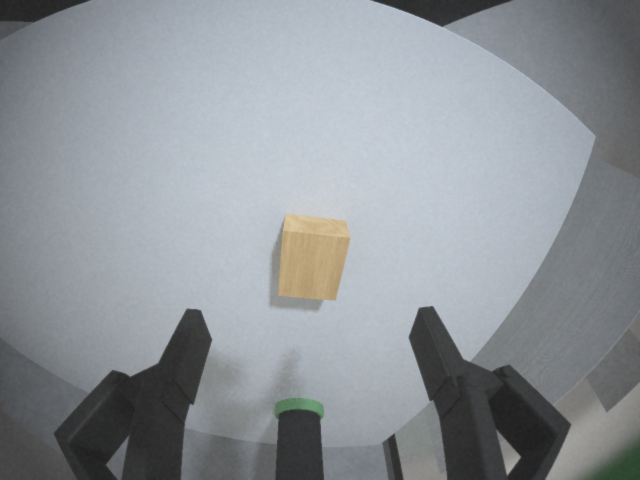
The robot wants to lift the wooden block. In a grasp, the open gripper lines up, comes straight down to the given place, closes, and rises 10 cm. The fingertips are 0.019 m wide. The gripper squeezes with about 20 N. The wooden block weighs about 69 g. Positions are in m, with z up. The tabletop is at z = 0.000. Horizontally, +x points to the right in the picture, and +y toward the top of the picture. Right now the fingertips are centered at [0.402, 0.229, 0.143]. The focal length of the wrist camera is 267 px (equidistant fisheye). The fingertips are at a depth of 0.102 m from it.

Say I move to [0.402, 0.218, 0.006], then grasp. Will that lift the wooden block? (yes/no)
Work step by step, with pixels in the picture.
Open fingertips: [258, 212] and [358, 211]
Their height above the table: 0.006 m
Way in: clear.
The fingers overlap it by 0.026 m from their tips.
They only catch its edge, so the first finger pushes it aside.
Answer: no
